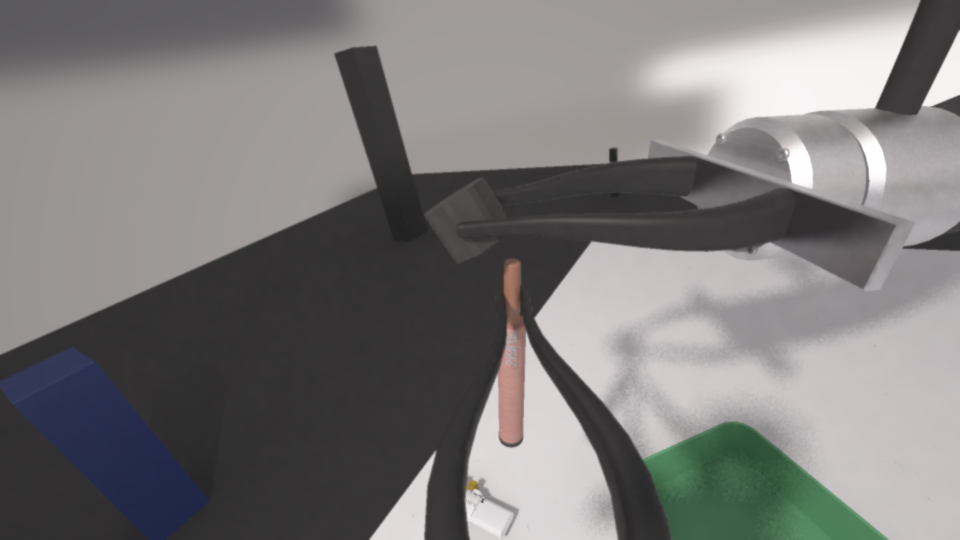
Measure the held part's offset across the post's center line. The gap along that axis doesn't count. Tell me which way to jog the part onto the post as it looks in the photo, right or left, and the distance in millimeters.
Right, 12 millimeters
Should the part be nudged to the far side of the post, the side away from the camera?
Yes
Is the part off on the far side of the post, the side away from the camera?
No
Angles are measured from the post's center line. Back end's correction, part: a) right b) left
a
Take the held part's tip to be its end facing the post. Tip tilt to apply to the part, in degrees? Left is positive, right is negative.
+31°
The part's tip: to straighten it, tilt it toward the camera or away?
Away, by 10°.
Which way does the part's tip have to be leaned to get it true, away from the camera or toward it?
Away
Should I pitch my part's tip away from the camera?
Yes.
